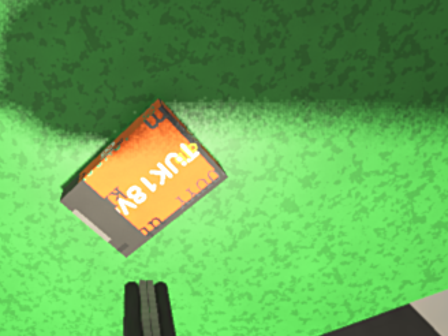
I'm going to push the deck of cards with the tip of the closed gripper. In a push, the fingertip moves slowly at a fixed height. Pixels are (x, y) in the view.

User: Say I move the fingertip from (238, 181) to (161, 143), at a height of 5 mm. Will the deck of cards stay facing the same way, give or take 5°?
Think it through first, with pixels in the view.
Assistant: In the view, it goes mostly left.
The center of mass is at (141, 183).
The push's line passes above the center of mass.
Pushing left, above the center of mass, turns it counterclockwise.
Answer: No
